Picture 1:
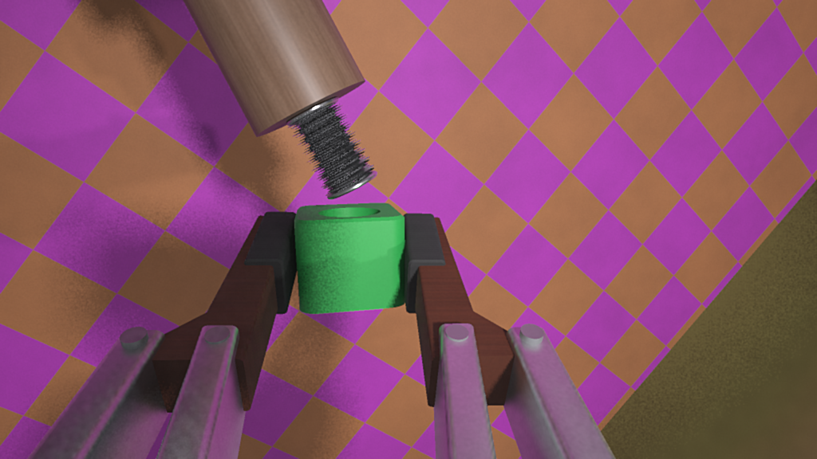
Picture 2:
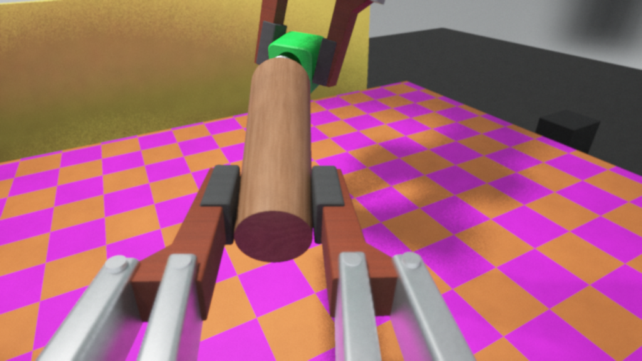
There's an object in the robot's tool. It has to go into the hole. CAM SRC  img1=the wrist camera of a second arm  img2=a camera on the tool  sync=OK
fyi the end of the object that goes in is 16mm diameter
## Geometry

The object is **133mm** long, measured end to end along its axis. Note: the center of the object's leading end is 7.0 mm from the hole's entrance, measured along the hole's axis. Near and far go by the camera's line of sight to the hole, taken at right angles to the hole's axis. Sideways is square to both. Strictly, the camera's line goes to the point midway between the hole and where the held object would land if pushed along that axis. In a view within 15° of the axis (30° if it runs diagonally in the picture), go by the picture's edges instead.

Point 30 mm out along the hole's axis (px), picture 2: (264, 85)
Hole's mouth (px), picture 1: (349, 212)
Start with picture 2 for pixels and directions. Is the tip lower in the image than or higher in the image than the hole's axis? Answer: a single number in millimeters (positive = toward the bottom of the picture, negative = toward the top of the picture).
-1.6
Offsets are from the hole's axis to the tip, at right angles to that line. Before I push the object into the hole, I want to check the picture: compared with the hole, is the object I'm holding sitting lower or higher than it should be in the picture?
higher
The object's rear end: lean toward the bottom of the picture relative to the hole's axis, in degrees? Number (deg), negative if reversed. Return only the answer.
18
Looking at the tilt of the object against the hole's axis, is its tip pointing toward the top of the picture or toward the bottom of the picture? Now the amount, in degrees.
Up, 18 deg
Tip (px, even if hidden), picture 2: (281, 68)
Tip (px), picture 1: (353, 187)
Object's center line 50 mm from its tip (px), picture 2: (279, 110)
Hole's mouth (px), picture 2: (289, 65)
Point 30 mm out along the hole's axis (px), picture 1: (345, 101)
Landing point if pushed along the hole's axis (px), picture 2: (287, 63)
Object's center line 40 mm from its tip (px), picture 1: (279, 48)
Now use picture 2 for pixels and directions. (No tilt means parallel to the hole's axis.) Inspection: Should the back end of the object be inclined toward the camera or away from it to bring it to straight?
The back end should be inclined 20° away from the camera.
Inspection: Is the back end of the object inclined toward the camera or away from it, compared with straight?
The back end is inclined 20° toward the camera.
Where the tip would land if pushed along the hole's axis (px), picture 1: (354, 212)
